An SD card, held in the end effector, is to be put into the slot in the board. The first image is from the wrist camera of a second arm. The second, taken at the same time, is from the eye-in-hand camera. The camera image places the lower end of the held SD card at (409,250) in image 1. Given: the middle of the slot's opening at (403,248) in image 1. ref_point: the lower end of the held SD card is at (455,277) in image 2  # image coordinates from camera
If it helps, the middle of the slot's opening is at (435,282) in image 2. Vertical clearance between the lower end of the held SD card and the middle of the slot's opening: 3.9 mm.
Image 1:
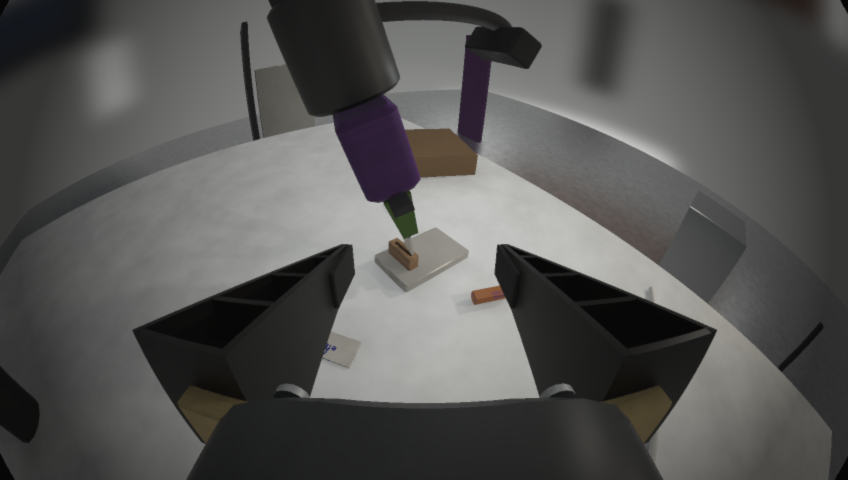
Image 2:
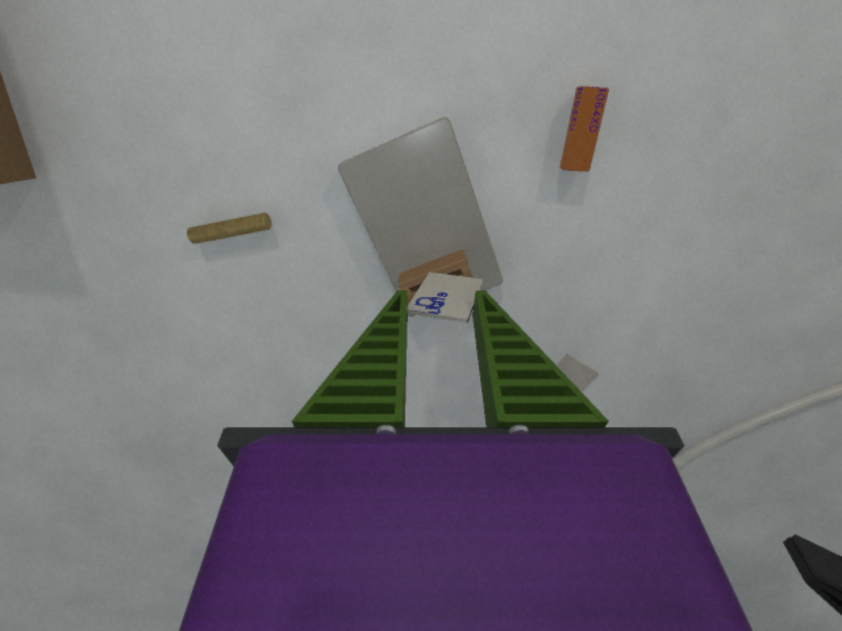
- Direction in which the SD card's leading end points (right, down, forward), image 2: [0.31, -0.51, 0.80]
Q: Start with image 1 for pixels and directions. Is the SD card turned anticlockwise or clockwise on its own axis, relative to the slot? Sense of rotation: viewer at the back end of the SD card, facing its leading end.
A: Clockwise
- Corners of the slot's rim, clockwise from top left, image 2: (409,288), (460,270), (462,275), (411,293)
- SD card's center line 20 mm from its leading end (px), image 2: (444,300)
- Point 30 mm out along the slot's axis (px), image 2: (438,312)
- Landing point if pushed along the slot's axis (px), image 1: (409,253)
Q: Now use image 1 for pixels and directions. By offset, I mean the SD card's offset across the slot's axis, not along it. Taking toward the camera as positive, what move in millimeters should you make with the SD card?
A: -7.2 mm
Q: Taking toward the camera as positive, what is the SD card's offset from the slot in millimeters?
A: 7.2 mm
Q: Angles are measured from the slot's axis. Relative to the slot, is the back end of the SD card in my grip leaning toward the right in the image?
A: No
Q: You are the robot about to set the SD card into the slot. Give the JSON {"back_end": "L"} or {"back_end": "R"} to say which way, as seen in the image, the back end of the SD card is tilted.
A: {"back_end": "L"}
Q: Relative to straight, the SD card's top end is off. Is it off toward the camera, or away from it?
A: away
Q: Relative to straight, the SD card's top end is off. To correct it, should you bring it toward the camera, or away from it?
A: toward
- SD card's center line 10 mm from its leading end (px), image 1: (407,239)
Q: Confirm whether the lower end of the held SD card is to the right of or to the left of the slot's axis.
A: Right
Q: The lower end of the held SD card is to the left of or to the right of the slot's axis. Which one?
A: Right
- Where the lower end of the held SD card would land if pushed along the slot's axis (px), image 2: (455,274)
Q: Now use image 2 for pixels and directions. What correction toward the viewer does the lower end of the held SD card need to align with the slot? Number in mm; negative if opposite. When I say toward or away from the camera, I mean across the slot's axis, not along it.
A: -2.1
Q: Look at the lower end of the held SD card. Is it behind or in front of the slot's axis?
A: In front
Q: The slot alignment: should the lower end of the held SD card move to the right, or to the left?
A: Left
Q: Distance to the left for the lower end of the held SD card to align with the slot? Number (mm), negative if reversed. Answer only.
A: 9.1
